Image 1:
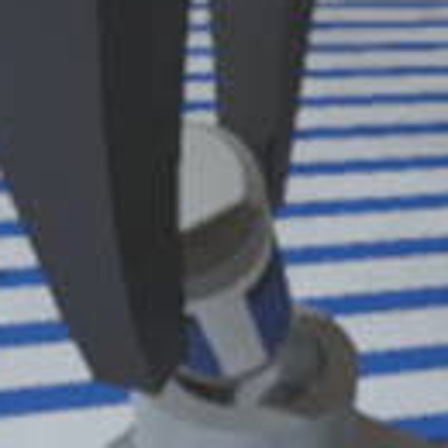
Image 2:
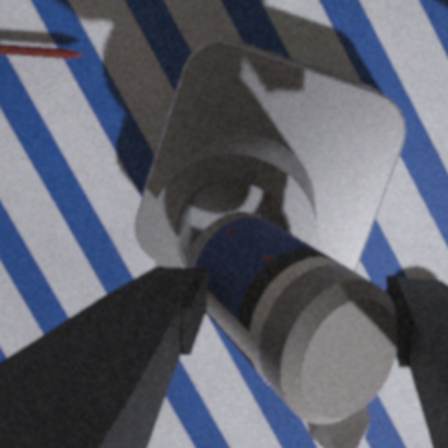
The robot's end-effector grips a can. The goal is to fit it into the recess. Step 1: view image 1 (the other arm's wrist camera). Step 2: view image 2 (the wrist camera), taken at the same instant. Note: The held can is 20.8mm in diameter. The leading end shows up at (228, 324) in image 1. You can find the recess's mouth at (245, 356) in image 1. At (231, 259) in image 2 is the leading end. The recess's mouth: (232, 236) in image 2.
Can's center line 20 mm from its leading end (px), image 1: (202, 265)
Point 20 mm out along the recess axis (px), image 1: (246, 243)
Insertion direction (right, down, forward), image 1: [-0.08, 0.74, 0.67]
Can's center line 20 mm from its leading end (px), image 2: (281, 300)
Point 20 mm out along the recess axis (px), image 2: (217, 278)
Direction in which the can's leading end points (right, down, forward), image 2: [-0.50, -0.09, 0.86]
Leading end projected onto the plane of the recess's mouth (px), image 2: (234, 248)
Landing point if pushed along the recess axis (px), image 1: (229, 354)

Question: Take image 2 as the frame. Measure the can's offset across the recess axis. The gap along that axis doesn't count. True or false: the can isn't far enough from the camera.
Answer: False

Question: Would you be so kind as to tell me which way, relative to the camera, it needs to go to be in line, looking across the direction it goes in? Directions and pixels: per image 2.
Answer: Toward the camera

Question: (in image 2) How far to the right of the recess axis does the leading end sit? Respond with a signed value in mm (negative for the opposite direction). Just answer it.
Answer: +1.2

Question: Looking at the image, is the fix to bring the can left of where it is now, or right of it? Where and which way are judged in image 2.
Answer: The fix is to bring it left.

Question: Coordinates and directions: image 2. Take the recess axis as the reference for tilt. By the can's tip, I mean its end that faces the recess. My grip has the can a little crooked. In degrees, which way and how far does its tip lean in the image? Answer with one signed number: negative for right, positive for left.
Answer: 31.1°

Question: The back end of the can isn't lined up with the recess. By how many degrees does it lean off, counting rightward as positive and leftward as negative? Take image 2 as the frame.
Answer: +31.1°

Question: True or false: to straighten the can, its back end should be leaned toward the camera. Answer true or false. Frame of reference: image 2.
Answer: false

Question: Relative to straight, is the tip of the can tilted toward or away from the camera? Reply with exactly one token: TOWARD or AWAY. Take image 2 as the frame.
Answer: AWAY

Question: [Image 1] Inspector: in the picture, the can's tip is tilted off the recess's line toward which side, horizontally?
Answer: Right

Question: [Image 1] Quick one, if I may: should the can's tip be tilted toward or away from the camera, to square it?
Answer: Toward

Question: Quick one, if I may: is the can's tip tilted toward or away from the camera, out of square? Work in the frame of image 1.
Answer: Away
